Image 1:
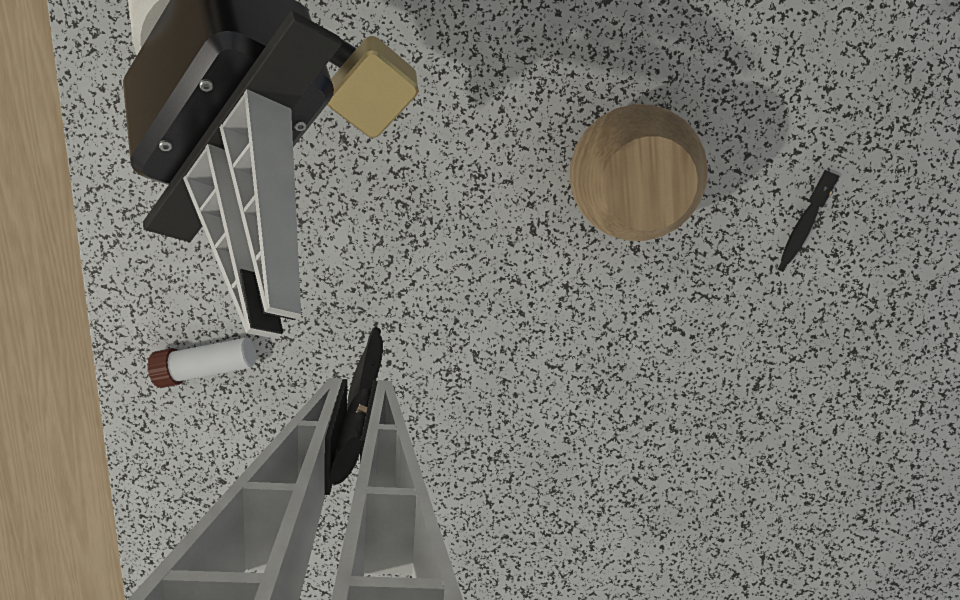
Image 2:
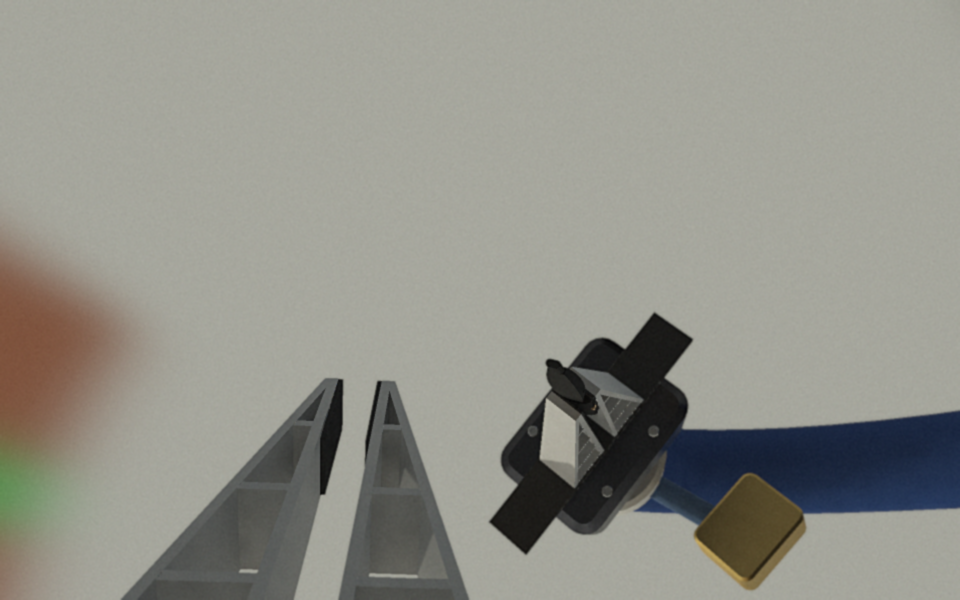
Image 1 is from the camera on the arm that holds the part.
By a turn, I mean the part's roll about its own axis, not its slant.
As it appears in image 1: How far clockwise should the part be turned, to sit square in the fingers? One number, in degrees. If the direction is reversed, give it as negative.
-22.5
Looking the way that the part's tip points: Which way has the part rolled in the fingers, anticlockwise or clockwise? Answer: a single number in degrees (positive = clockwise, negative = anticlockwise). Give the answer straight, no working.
22.5
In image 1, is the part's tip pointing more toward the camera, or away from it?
Away
